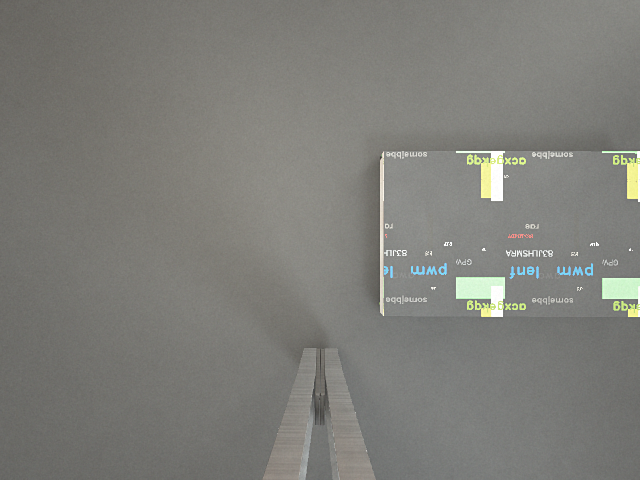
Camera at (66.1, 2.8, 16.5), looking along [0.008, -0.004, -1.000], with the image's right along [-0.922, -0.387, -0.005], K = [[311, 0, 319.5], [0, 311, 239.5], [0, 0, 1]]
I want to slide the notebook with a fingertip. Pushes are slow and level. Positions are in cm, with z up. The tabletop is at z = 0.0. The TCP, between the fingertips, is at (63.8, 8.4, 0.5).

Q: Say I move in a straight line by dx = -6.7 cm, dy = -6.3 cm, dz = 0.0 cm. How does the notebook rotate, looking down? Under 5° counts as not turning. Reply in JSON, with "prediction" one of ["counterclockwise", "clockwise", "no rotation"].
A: {"prediction": "no rotation"}

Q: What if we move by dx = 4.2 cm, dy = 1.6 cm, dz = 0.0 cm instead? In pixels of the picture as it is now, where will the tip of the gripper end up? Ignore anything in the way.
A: (233, 358)
